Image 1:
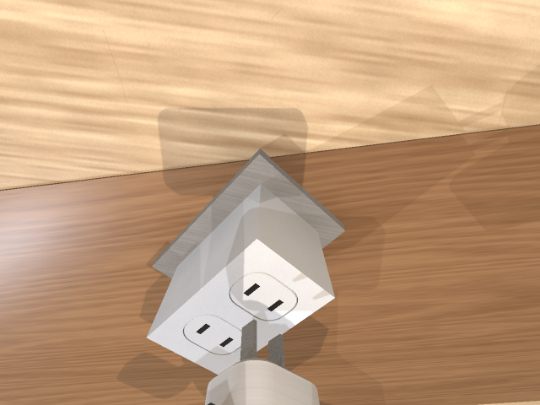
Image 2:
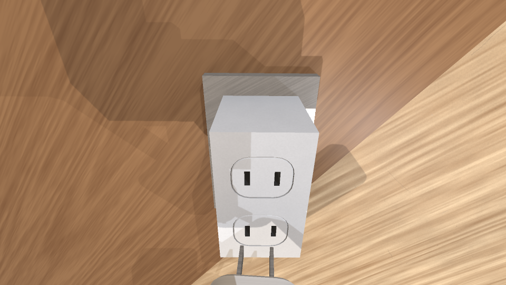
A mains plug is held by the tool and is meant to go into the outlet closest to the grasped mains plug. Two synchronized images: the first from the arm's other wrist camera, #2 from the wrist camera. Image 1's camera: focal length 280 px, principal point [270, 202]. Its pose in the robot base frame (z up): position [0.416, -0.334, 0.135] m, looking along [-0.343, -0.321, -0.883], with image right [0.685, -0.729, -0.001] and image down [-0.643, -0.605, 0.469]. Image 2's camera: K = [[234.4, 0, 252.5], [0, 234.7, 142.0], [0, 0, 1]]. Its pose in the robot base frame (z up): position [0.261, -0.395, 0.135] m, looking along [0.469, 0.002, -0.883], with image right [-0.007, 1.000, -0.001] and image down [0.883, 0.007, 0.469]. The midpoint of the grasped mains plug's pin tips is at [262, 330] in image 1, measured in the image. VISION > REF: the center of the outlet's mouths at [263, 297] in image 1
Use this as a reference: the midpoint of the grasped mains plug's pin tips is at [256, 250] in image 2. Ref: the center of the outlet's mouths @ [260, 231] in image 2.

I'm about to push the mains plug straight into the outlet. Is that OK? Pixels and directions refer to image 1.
Not yet. Swing the mains plug's back end 2° to the left and 3° nearer to the camera, pivoting on its tip. Shift the mains plug 3 mm nearer to the camera. Then push it straight in.
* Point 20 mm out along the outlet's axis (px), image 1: [262, 344]
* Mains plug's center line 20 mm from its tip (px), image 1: [263, 391]
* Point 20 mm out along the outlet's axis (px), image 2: [261, 270]
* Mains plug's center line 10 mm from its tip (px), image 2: [255, 272]
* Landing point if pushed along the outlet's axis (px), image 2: [256, 227]
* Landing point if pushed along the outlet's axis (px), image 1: [263, 303]
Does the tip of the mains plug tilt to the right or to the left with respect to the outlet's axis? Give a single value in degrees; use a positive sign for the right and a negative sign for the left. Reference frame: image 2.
3
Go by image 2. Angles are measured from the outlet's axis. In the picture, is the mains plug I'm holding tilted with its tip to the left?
No
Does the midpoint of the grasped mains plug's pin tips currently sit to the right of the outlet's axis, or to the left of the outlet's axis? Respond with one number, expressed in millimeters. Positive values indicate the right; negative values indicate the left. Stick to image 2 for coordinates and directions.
-2
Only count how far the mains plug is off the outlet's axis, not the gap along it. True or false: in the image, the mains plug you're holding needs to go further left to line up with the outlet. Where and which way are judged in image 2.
False
